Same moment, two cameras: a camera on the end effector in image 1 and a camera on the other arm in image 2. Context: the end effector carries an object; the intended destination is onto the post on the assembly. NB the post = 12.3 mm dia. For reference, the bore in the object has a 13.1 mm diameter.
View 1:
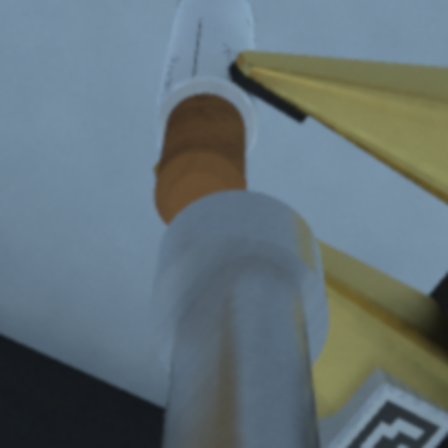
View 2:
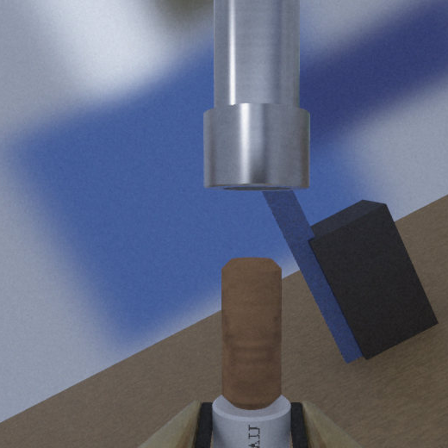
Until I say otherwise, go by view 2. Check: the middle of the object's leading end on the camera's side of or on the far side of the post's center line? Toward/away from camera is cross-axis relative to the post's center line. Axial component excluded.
Camera's side
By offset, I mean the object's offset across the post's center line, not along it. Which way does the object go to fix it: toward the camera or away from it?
Away from the camera, 6 mm.
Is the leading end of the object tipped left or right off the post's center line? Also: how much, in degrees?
0°
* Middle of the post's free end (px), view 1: (199, 201)
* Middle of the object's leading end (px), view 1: (238, 265)
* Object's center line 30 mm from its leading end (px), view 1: (238, 402)
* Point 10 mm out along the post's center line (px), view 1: (197, 233)
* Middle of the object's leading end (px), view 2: (256, 188)
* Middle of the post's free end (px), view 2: (251, 258)
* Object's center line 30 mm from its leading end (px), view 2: (256, 25)
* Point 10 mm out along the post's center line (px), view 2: (251, 209)
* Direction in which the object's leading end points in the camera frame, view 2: [0.00, 1.00, 0.07]
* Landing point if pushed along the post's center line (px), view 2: (256, 261)
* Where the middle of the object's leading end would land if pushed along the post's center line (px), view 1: (238, 219)
